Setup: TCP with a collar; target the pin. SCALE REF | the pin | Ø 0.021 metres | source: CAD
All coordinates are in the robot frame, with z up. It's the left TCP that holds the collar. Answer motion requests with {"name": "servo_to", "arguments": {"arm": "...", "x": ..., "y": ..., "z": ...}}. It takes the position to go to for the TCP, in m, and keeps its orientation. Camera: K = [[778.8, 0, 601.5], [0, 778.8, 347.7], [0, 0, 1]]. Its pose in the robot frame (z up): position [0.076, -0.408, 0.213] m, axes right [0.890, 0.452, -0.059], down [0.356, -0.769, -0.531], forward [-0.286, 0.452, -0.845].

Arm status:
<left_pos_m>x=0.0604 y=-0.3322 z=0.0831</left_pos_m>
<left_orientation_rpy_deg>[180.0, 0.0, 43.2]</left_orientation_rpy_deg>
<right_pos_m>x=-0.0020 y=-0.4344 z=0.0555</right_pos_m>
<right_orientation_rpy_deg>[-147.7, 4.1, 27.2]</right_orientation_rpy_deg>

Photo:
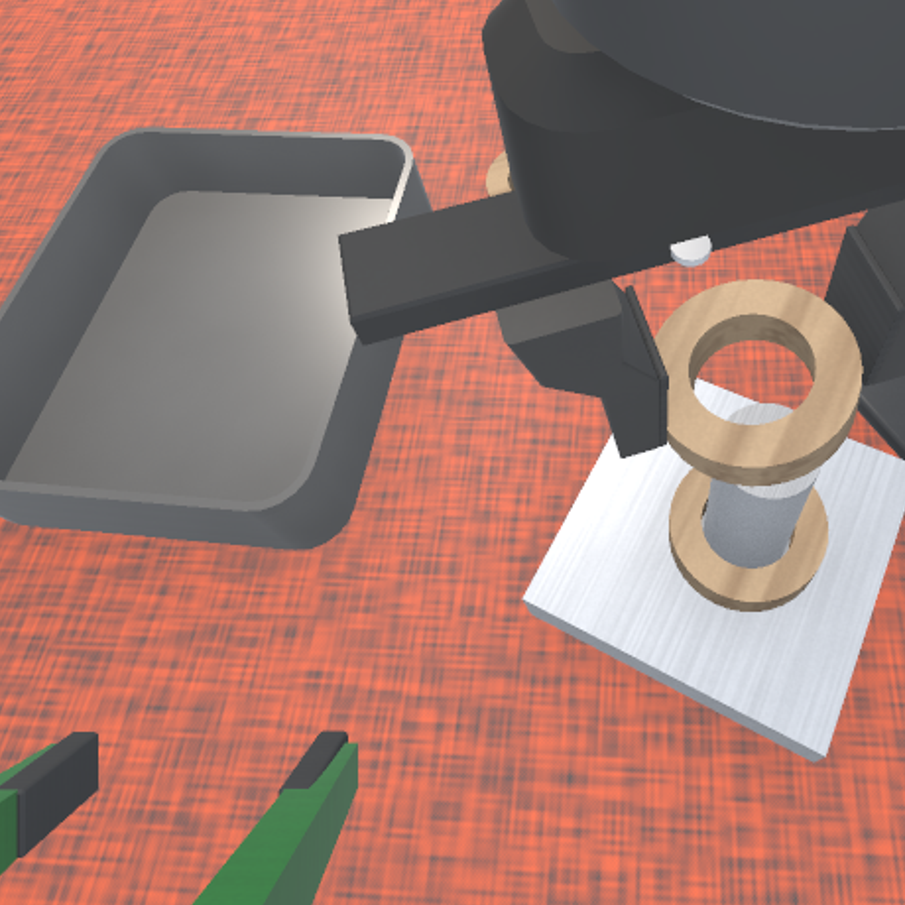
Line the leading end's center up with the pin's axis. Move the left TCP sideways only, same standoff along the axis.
{"name": "servo_to", "arguments": {"arm": "left", "x": 0.0669, "y": -0.3371, "z": 0.0831}}
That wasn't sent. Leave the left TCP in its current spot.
{"name": "servo_to", "arguments": {"arm": "left", "x": 0.0604, "y": -0.3322, "z": 0.0831}}
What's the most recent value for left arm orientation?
[180.0, 0.0, 43.2]
